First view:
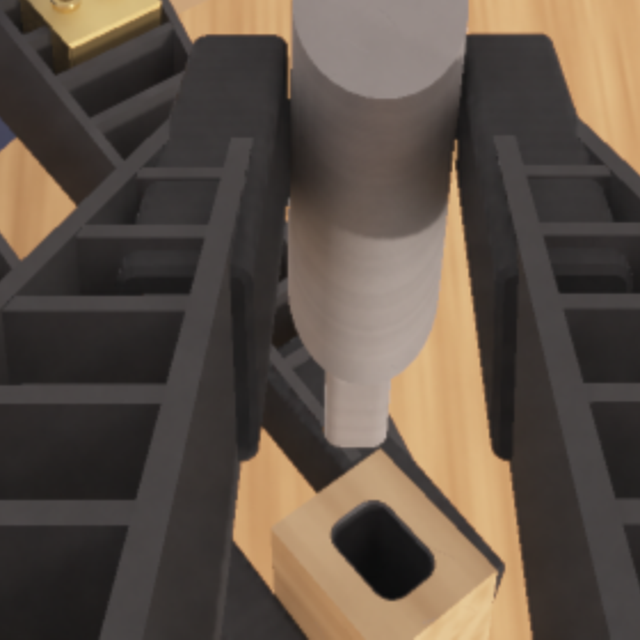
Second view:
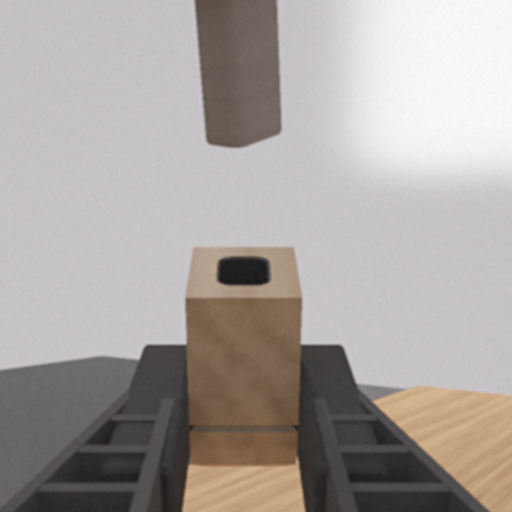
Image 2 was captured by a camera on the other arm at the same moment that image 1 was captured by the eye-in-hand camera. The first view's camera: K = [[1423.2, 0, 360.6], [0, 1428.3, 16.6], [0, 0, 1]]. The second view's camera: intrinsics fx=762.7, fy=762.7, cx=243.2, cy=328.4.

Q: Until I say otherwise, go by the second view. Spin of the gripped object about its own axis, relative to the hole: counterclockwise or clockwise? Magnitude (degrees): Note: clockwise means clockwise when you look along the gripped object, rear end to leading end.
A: clockwise, 39.8°
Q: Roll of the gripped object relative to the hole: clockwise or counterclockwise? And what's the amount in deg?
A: clockwise, 39.8°
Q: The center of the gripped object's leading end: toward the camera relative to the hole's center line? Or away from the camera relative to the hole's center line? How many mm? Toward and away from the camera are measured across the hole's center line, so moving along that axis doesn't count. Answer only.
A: toward, 4.9 mm
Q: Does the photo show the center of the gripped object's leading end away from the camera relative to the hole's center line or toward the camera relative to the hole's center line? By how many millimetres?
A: toward, 4.9 mm
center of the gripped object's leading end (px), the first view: (355, 408)
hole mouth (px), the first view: (382, 548)
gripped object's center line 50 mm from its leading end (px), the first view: (378, 21)
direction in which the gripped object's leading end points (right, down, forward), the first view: [-0.04, 0.81, 0.59]
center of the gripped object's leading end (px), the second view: (244, 138)
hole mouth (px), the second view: (243, 270)
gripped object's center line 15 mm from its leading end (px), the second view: (237, 15)
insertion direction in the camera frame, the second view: [0.00, 0.90, 0.45]
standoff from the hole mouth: 20.7 mm
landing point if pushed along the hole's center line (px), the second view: (244, 283)
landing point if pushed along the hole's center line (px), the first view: (353, 518)
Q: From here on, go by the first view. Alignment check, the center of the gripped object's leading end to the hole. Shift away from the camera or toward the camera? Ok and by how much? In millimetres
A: toward, 3.6 mm
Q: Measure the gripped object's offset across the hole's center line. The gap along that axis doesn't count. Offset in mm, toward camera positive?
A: -3.6 mm
